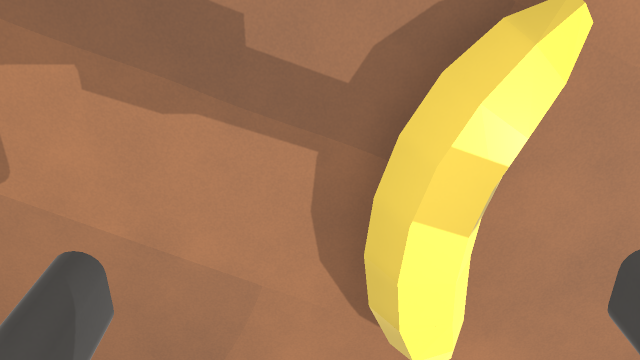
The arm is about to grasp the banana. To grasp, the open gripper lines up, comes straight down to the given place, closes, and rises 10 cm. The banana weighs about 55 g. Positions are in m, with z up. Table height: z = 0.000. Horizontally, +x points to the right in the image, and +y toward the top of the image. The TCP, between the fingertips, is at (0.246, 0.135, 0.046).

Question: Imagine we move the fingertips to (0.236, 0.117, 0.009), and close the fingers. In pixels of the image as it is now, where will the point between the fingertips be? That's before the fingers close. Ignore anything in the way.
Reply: (315, 260)

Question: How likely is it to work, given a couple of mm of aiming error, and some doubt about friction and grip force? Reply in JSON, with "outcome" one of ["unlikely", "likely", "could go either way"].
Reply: {"outcome": "likely"}

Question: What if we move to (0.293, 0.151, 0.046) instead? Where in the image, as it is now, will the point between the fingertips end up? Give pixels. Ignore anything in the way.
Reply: (589, 220)

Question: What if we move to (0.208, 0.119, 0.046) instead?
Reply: (192, 344)

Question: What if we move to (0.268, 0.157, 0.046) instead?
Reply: (475, 196)

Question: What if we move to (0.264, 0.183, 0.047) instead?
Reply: (473, 69)

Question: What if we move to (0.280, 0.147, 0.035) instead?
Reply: (506, 212)

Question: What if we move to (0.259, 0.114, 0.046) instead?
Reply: (411, 357)

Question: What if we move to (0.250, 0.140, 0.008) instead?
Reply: (363, 189)
